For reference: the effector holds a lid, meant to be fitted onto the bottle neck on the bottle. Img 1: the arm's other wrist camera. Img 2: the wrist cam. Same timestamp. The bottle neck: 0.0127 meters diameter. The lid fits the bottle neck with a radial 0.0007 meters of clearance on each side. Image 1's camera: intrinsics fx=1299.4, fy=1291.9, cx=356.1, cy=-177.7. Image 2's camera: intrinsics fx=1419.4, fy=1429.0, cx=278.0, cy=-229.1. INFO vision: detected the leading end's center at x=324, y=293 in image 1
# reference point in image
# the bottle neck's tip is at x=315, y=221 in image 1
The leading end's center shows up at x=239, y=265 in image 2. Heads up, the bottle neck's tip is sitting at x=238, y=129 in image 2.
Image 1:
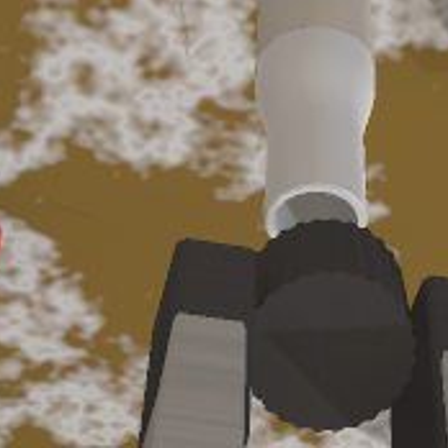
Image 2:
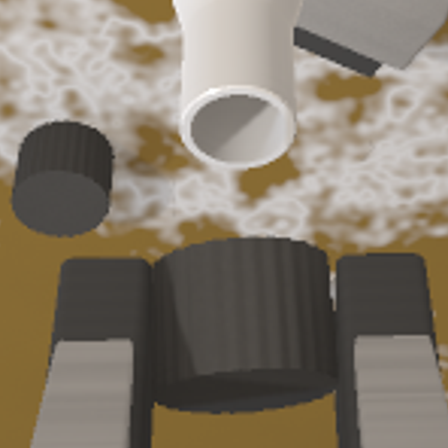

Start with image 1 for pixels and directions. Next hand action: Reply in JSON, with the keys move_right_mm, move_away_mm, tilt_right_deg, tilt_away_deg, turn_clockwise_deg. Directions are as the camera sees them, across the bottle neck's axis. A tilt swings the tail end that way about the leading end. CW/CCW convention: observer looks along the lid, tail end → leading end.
{"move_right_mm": -1.0, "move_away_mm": 4.1, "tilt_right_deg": -2, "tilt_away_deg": 22, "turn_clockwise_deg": 0}
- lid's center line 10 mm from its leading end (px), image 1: x=328, y=342
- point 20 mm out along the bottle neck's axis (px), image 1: x=315, y=363
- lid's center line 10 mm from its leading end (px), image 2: x=245, y=371
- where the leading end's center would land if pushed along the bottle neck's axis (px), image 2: x=239, y=157
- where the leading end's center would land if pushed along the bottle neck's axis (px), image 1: x=323, y=197
